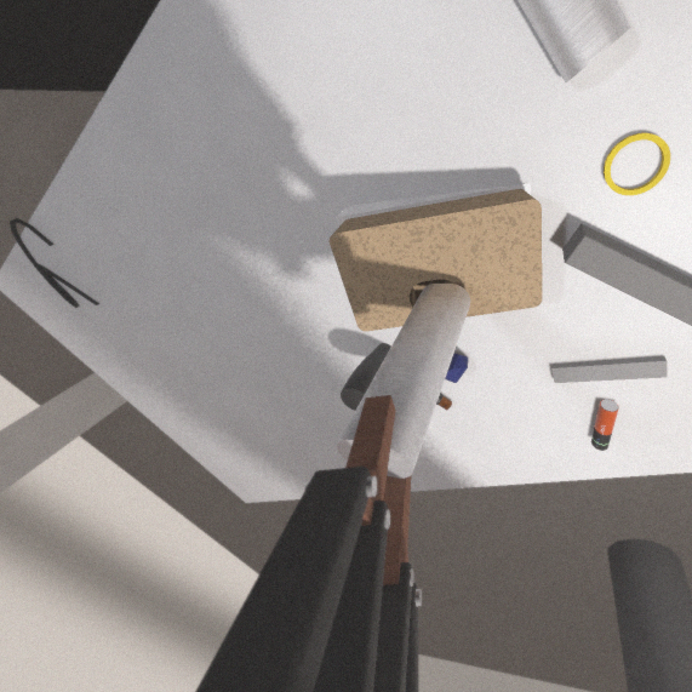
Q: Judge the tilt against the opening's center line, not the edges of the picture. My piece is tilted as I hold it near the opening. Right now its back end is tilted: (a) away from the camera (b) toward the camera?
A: a

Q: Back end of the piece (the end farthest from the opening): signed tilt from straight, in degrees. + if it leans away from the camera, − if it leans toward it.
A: 8°

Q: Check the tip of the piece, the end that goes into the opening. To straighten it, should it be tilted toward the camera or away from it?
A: Away from it

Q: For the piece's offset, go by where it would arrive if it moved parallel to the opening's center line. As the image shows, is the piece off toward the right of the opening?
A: Yes

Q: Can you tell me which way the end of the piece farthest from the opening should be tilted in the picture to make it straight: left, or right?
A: Right

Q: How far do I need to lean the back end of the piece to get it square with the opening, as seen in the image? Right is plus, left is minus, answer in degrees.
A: 17°

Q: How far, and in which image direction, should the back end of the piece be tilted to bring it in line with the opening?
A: 17° to the right
